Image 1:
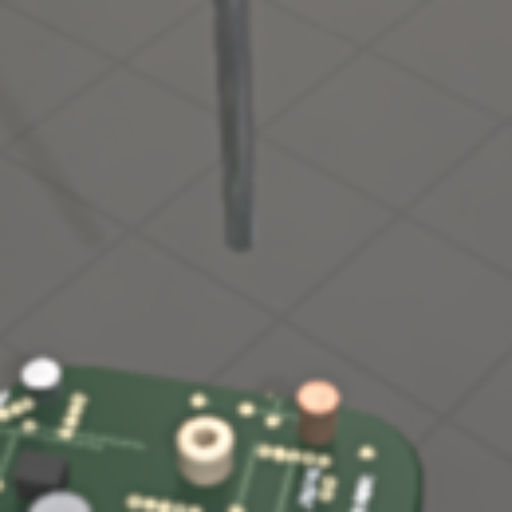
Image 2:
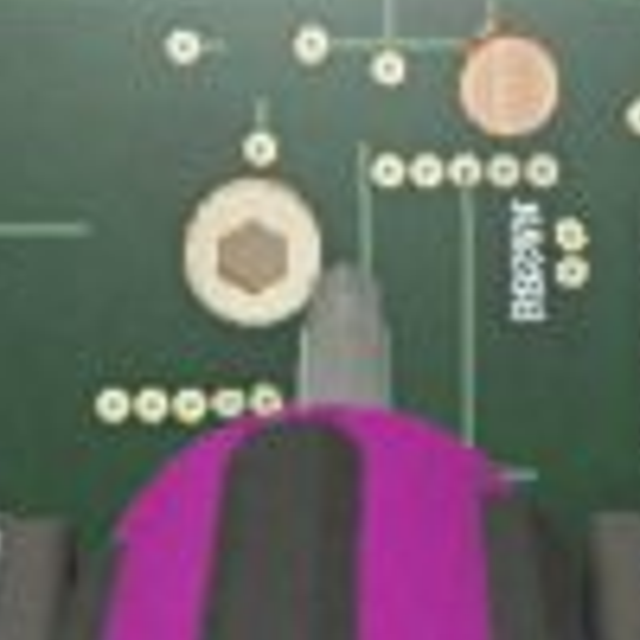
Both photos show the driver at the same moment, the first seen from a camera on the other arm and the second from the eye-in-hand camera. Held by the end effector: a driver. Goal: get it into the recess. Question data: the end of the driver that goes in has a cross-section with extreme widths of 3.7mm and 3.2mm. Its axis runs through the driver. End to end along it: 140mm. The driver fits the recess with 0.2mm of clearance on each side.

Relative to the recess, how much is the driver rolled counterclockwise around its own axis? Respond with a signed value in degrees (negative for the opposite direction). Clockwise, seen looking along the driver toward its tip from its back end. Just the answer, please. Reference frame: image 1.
0.0

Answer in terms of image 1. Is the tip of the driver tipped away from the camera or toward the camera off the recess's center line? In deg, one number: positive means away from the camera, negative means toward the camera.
1.3

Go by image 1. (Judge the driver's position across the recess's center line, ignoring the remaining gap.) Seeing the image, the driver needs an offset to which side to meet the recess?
The left

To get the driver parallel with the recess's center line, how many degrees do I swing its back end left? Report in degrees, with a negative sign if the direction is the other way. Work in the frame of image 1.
-0.9

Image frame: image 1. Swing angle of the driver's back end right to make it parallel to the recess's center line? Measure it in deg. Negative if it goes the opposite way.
0.9
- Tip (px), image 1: [240, 243]
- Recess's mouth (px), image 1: [204, 437]
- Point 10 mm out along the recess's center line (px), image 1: [203, 387]
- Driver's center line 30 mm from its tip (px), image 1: [233, 43]
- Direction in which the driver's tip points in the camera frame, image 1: [0.08, 0.57, 0.82]
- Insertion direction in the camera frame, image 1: [0.06, 0.59, 0.81]
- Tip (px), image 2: [345, 301]
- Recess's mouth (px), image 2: [253, 257]
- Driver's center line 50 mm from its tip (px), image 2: [337, 495]
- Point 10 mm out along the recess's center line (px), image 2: [250, 279]
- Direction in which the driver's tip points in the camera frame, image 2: [-0.01, -0.21, 0.98]
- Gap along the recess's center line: 34.7 mm
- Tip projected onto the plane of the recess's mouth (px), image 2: [343, 222]
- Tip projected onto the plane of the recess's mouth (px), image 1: [242, 433]

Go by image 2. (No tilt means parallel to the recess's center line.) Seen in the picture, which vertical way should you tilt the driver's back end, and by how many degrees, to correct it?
Up, 1.5°

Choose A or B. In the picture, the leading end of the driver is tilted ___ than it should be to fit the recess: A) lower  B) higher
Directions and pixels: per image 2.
B
